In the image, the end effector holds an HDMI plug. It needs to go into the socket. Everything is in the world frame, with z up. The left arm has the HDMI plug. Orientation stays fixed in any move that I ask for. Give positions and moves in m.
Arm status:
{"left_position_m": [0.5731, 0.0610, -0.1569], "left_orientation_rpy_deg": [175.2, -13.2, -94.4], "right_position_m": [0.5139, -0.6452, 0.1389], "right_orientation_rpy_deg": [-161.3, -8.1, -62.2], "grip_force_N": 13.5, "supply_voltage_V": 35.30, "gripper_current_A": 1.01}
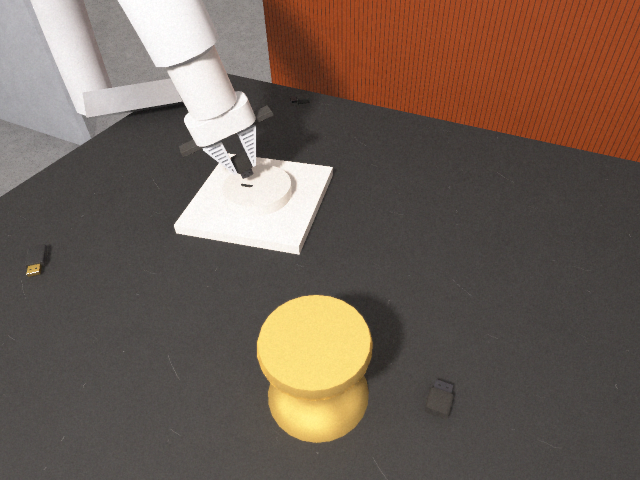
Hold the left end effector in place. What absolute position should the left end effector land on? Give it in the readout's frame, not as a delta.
[0.5731, 0.0610, -0.1569]
